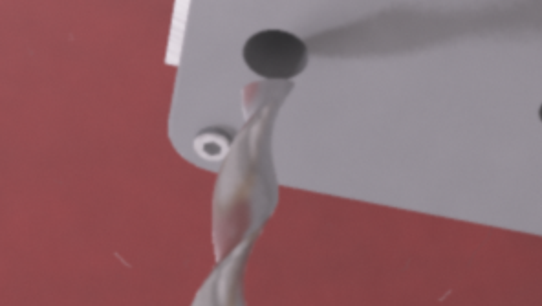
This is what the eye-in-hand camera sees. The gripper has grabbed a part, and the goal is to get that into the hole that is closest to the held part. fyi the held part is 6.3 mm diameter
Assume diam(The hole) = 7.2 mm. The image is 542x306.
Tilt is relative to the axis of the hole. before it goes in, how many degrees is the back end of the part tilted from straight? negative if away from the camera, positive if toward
-11°
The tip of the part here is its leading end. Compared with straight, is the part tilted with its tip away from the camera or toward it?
It's tilted with its tip toward the camera.
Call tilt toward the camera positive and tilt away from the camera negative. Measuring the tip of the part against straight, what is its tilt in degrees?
+11°
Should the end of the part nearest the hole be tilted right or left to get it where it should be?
left
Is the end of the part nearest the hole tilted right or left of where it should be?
right
